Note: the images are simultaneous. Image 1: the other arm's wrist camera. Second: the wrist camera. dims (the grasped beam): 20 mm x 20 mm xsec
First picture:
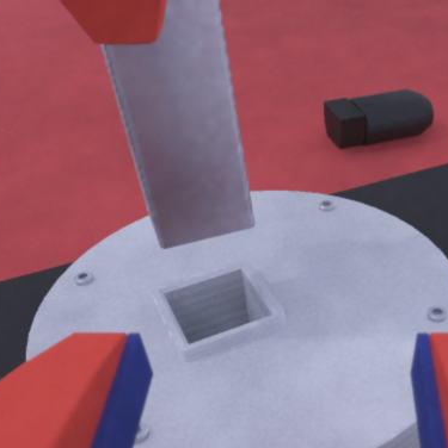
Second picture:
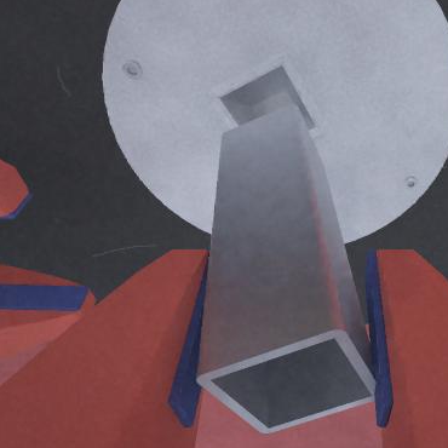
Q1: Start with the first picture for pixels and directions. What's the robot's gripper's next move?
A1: Tilt the grasped beam's back end 6° toward the camera, pivoting on its tip. Twist it 5° counterclockwise, as seen from its back end. Shift the grasped beam 3 mm toward the camera. Then guide it straight in.
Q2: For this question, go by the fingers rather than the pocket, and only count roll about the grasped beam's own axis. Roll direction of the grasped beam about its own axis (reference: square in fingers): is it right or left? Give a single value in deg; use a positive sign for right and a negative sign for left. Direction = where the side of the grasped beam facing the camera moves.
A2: +20
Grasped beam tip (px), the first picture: (200, 218)
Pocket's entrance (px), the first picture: (216, 300)
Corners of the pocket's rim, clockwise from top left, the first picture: (162, 290), (240, 265), (272, 311), (187, 341)
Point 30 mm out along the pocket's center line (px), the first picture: (193, 189)
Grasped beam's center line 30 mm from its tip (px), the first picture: (167, 73)
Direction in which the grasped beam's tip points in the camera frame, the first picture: [0.07, 0.79, 0.60]
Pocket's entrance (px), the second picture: (269, 114)
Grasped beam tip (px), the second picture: (275, 152)
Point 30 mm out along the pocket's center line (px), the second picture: (262, 174)
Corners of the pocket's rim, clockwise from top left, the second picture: (218, 99), (282, 66), (316, 128), (258, 155)
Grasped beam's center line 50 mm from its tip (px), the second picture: (289, 306)
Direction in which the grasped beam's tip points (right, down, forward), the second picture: [-0.14, -0.66, 0.74]
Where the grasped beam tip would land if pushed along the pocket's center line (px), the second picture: (278, 112)
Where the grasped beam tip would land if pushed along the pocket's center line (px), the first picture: (215, 293)
